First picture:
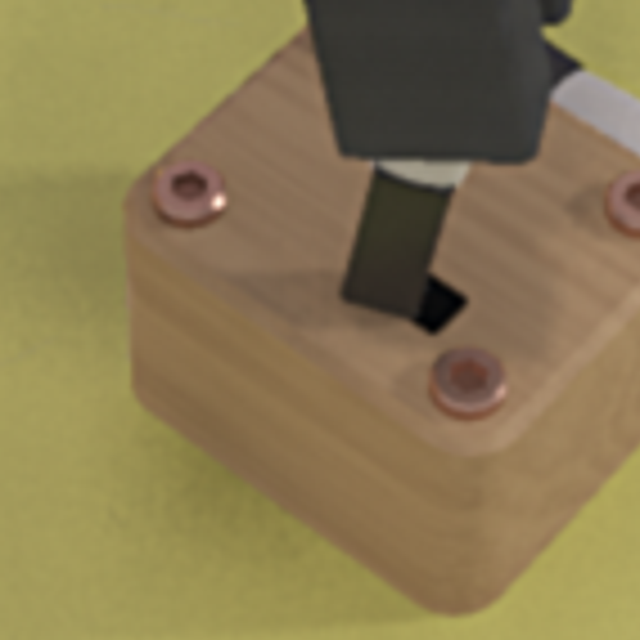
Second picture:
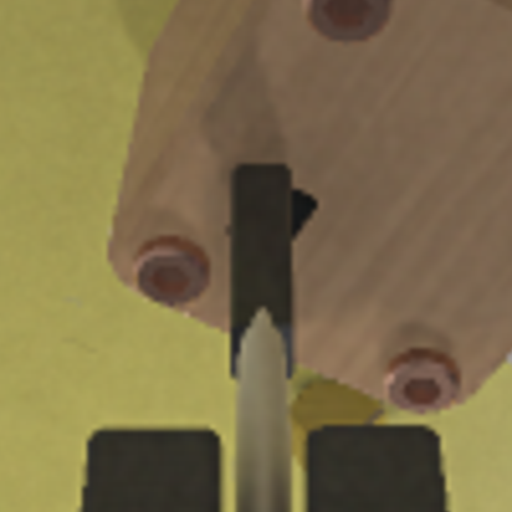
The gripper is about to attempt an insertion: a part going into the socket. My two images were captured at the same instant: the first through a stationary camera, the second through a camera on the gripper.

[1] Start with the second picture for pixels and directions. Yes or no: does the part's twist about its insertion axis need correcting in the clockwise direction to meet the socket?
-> Yes
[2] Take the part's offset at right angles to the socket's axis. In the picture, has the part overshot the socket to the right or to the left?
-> It has overshot to the left.
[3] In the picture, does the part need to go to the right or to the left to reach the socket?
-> It needs to go to the right.
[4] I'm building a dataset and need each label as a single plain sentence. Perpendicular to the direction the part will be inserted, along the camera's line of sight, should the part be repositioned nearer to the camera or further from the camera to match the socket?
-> It should be repositioned further from the camera.
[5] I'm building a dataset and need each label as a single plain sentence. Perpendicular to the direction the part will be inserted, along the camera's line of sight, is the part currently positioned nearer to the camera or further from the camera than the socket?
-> It is positioned nearer to the camera.
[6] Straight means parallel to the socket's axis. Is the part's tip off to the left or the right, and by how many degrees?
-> The left, 6°
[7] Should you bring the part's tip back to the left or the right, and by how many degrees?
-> The right, 6°
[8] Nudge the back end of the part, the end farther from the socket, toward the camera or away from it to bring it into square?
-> Toward the camera
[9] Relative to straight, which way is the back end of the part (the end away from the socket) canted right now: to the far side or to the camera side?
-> Far side
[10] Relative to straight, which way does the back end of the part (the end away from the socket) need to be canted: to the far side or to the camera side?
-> Camera side
